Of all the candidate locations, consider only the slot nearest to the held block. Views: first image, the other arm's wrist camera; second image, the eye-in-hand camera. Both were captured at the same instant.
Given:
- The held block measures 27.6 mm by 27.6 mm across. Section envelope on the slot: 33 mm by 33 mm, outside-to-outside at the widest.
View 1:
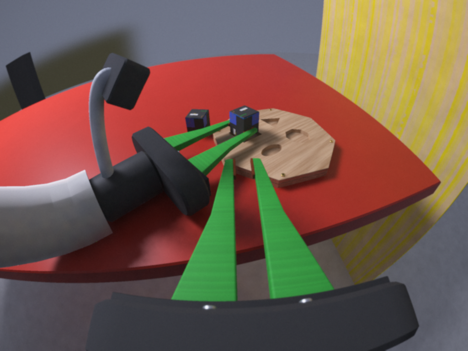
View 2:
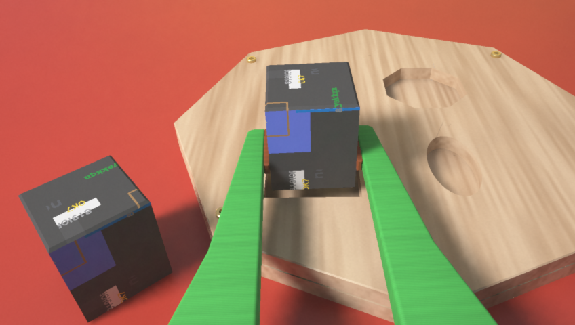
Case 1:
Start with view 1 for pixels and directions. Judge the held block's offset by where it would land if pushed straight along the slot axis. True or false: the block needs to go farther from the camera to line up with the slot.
True

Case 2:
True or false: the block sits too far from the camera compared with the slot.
False

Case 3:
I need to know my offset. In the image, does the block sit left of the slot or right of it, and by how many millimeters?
Left of it, 1.4 mm

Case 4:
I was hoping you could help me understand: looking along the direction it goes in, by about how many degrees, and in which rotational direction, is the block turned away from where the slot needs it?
3° counterclockwise

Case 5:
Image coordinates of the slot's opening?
x=245, y=133

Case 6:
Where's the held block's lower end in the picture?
x=244, y=132

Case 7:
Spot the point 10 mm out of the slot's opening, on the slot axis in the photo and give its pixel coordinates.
x=245, y=127

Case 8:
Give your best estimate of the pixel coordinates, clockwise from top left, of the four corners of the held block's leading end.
x=231, y=132, x=244, y=125, x=257, y=132, x=243, y=139

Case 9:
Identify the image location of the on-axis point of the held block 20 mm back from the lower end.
x=244, y=119

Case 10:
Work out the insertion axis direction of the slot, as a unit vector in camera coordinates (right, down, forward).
[0.02, 0.73, 0.69]

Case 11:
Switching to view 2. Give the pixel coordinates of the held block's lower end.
x=311, y=164

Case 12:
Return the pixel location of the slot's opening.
x=312, y=165

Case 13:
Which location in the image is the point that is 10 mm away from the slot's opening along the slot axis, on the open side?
x=312, y=143

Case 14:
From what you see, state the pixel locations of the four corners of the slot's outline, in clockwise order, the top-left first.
x=269, y=138, x=354, y=137, x=362, y=196, x=263, y=197

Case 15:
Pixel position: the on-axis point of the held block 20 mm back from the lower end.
x=310, y=117

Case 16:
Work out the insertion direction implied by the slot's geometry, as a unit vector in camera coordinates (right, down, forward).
[0.03, 0.77, 0.64]

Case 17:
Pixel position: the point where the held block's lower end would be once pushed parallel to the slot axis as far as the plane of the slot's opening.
x=311, y=168

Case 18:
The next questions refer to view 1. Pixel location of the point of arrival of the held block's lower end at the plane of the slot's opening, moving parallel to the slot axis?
x=244, y=133

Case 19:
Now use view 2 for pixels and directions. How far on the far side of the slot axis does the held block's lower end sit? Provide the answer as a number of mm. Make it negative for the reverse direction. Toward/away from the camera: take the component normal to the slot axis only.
-1.4

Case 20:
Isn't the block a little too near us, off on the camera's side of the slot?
Yes
